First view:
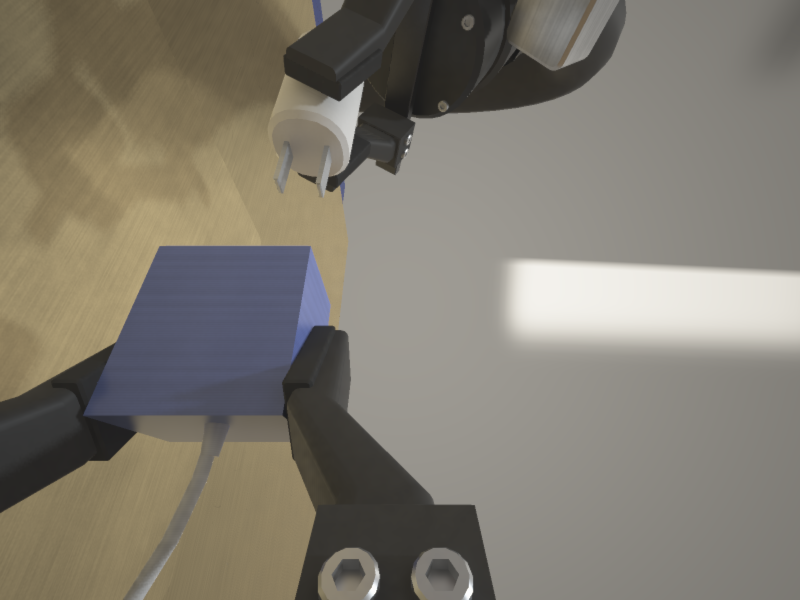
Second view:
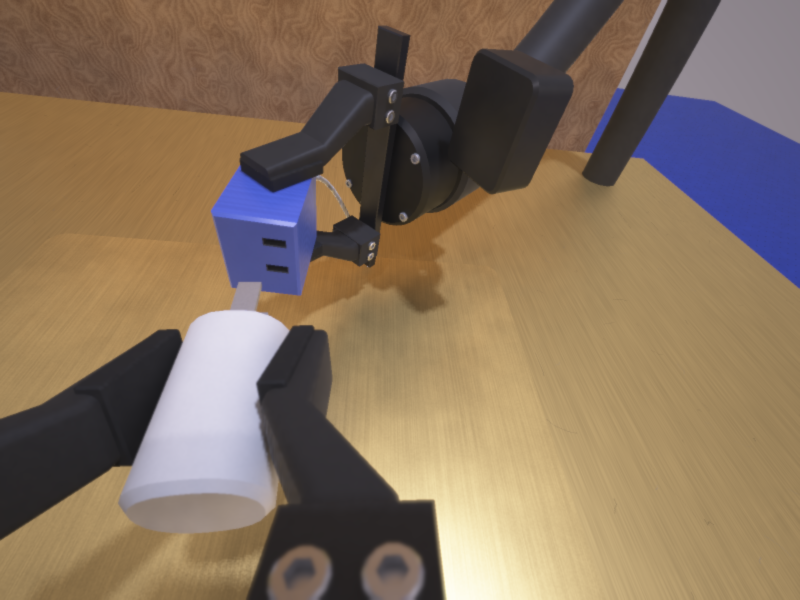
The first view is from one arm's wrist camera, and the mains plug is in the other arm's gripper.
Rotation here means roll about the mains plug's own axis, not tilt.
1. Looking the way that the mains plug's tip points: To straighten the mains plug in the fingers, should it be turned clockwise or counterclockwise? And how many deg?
Counterclockwise, 7 deg

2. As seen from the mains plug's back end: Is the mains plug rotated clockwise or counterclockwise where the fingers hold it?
Clockwise
